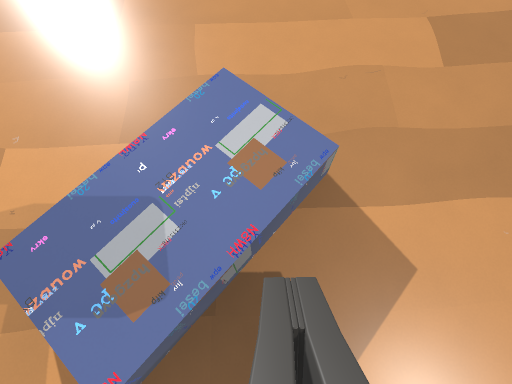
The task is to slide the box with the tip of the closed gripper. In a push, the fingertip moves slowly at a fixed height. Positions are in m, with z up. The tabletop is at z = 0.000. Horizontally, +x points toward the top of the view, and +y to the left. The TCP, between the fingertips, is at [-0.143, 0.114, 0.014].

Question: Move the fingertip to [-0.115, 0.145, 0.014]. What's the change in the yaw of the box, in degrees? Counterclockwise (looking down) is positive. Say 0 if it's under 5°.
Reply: 0
